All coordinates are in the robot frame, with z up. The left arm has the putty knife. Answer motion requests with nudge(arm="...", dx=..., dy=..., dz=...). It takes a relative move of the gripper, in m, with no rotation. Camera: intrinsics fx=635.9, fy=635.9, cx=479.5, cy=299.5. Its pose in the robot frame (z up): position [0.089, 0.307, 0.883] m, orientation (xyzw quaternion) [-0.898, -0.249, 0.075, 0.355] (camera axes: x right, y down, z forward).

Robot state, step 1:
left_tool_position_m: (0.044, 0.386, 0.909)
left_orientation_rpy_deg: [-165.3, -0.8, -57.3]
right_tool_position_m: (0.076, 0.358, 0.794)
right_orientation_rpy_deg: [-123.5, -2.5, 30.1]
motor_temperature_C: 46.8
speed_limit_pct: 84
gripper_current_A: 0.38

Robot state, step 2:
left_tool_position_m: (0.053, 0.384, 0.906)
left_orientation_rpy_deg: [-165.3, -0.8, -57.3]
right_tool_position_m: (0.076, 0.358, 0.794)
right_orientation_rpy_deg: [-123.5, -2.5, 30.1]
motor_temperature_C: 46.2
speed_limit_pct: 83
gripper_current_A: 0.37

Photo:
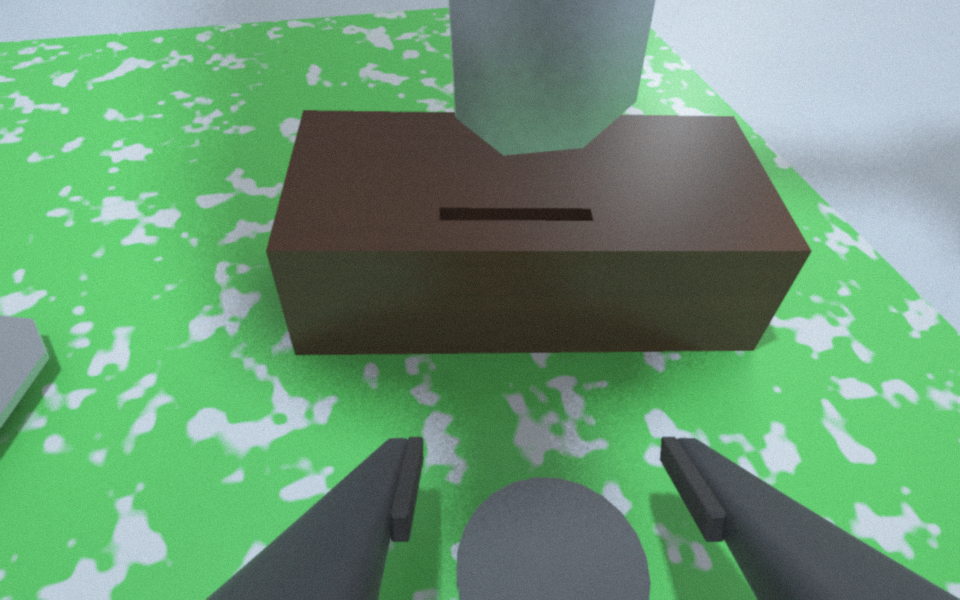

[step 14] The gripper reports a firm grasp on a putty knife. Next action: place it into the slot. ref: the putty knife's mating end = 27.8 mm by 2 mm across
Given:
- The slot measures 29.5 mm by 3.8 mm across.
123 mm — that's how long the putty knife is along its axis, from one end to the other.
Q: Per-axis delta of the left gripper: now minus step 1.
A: (0.009, -0.002, -0.003)
